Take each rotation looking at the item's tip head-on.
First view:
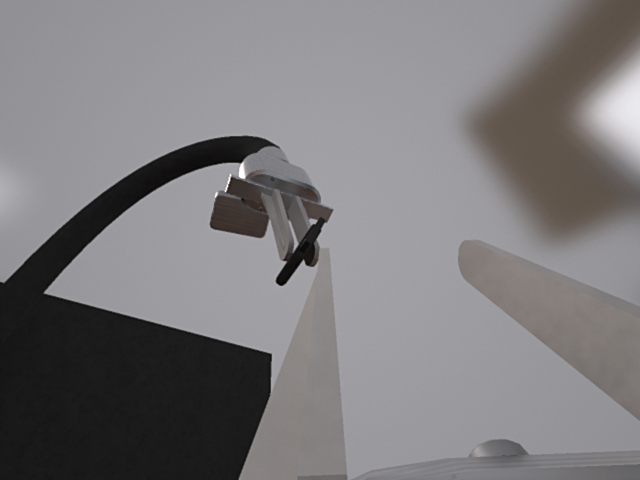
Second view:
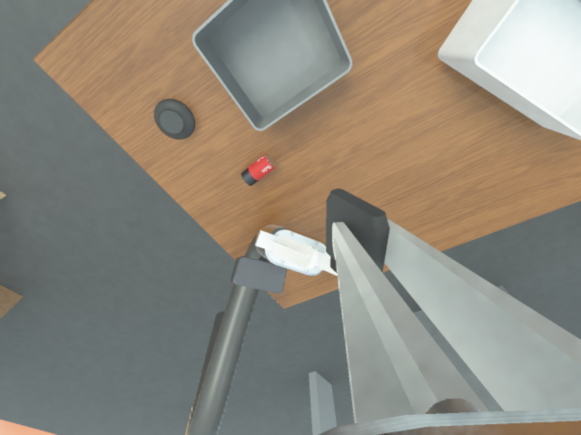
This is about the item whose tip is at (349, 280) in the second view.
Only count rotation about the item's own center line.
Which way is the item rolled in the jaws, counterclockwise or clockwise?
Clockwise
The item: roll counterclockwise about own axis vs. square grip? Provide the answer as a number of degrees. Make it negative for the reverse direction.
-28
